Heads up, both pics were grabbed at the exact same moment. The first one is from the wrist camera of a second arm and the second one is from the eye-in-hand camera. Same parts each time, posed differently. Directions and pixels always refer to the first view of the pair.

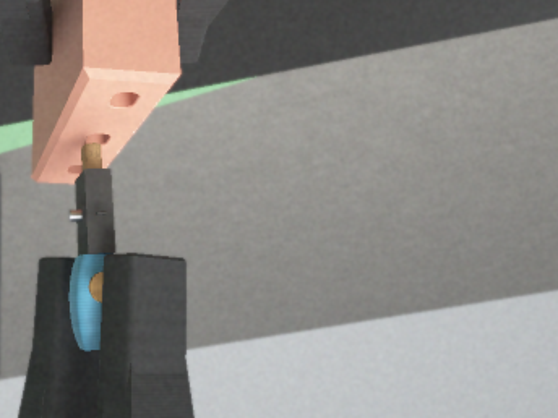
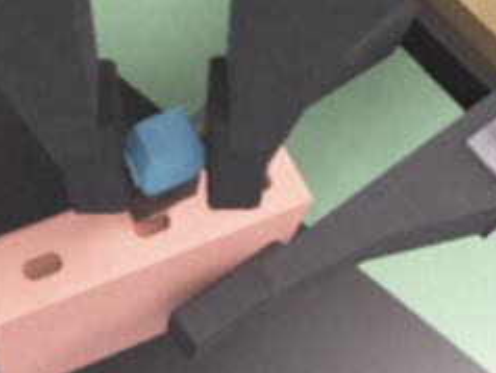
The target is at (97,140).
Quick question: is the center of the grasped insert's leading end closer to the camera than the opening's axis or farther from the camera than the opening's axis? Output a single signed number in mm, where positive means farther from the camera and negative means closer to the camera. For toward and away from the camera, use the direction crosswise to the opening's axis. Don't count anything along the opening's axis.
-2.5

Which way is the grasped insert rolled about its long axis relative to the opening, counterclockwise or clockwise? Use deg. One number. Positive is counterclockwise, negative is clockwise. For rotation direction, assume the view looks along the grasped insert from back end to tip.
2

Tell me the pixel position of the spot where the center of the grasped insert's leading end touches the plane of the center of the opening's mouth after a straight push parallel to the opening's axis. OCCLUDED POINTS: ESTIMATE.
(90,136)

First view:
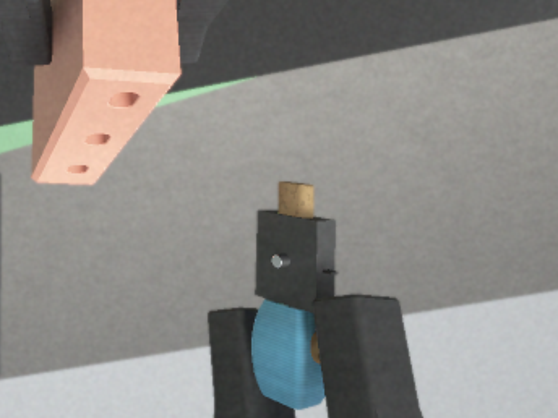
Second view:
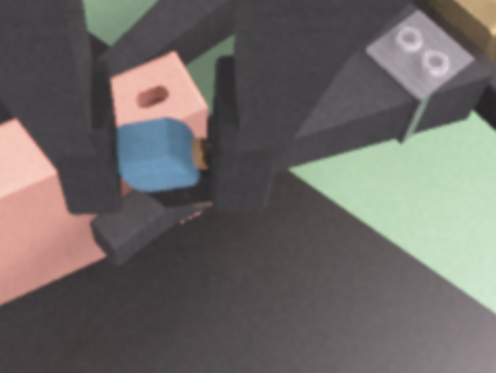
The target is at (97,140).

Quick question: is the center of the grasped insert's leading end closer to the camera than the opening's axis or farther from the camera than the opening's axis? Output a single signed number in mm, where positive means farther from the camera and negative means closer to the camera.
-7.1

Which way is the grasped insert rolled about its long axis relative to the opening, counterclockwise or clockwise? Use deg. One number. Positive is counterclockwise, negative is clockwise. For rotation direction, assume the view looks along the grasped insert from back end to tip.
-25

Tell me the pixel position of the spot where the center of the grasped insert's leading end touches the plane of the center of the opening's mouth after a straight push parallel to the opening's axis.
(287,117)

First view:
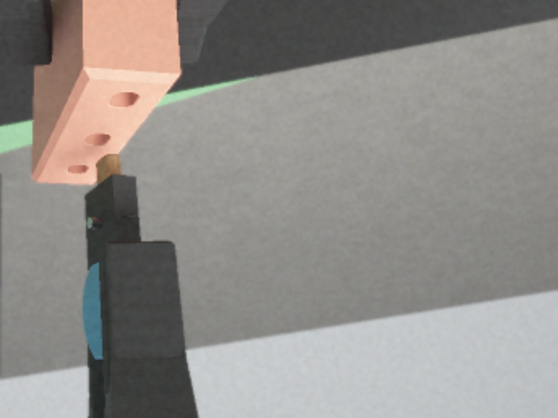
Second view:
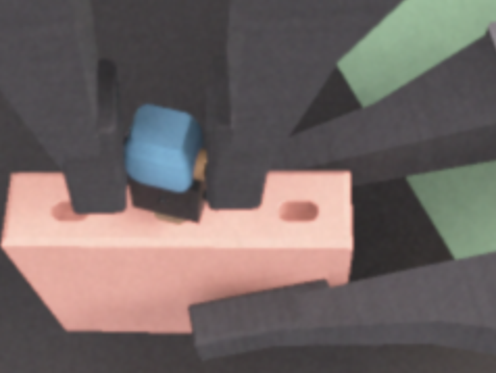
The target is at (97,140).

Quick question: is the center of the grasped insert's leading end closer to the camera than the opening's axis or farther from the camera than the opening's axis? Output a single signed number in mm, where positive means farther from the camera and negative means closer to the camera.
2.0

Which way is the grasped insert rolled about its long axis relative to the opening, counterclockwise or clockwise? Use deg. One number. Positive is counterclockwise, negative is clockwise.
-13

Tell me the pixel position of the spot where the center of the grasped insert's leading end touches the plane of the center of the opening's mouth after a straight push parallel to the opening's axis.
(107,143)
